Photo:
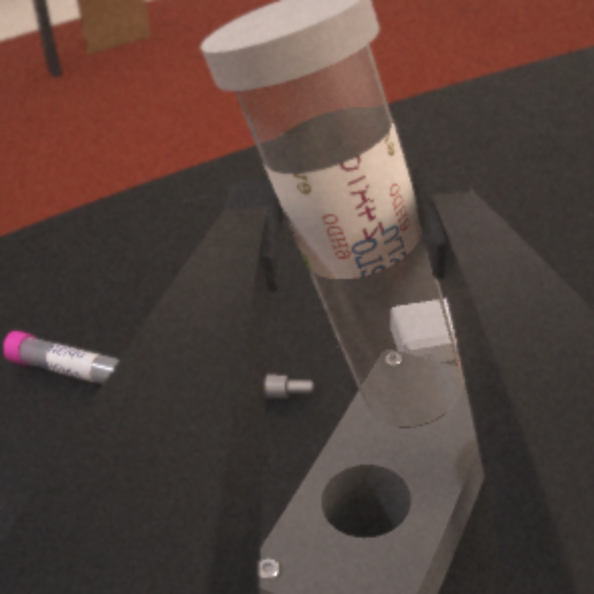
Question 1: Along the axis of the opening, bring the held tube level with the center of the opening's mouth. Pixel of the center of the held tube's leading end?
[412, 483]
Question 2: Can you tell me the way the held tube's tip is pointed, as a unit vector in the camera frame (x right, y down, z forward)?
[0.30, 0.80, 0.52]
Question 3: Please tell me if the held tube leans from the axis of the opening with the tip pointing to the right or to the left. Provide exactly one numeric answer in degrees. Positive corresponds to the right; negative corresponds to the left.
14
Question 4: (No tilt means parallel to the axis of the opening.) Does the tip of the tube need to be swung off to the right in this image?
No.
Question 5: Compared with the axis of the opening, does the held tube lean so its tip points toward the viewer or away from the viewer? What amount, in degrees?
away, 1 degree
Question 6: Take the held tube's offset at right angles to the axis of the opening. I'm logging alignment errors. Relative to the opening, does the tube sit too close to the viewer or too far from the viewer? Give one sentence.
It sits too far from the viewer.
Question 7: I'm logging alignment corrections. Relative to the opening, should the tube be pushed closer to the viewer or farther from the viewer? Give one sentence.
It should be pushed closer to the viewer.
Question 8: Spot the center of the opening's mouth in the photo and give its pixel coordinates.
[366, 499]
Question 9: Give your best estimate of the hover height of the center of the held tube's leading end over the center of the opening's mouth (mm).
40.1 mm
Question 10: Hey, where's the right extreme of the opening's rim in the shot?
[411, 499]
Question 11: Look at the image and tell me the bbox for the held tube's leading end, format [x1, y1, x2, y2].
[371, 357, 459, 426]
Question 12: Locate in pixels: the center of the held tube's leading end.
[415, 390]
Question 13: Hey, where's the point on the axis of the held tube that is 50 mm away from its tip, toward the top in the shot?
[357, 226]
